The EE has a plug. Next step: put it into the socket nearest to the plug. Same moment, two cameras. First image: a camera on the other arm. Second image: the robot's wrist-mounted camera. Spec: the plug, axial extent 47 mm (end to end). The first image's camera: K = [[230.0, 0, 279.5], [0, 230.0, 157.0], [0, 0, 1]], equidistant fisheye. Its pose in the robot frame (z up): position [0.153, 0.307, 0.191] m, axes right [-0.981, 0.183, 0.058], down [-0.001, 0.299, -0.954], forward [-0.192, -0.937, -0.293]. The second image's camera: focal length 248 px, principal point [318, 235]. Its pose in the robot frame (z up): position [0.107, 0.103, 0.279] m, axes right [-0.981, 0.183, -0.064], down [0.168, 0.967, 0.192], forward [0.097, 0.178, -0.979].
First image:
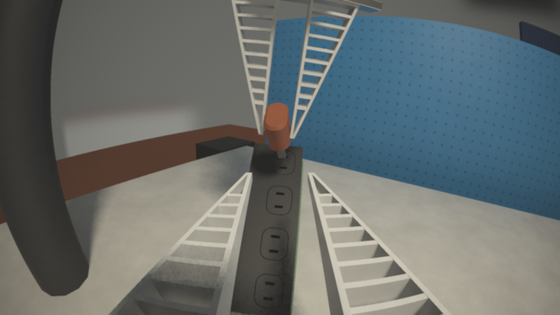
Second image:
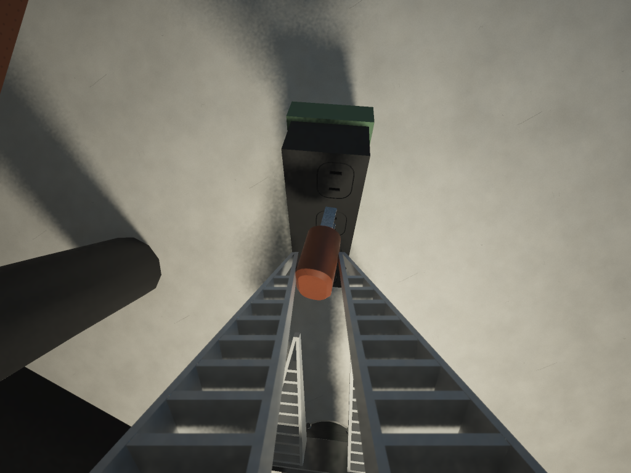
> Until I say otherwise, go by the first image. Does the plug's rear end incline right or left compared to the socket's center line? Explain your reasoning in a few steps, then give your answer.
Tip at [282, 151]
30 mm back along its center line: [278, 129]
If it were straight, that would be at [282, 129]
The difference has a component of 4.3 px left
At about 1.3 px/mm, that's 4.3 / 1.3 = 3.3 mm
Its rear end leans asin(3.3 / 30) = 6° that way, so its tip points right
Answer: left
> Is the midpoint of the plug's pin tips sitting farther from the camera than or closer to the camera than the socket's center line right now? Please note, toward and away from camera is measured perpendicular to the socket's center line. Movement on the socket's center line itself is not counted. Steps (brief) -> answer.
The first image: tip at [282, 151], socket at [283, 162]
The second image: tip at [330, 215], socket at [334, 181]
Let g be the gap along the axis, d the offset away from the first image's camera, and s the offset to the right in the first image
s ≈ -0.9 mm
In the first image it looks 9.3 mm out along the axis: 0.53 g + 0.85 d = 9.3
In the second image it looks 19.2 mm out along the axis: 0.63 g - 0.77 d - 0.07 s = 19.2
Solving: g = 24.8 mm, d = -4.5 mm
Answer: closer
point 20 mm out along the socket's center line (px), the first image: [283, 150]
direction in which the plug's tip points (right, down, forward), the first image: [0.12, 0.55, 0.83]
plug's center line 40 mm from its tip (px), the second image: [315, 276]
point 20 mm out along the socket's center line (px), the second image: [332, 204]
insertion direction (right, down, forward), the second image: [0.10, -0.78, 0.62]
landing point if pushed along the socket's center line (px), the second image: [333, 187]
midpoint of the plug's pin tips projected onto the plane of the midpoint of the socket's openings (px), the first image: [282, 165]
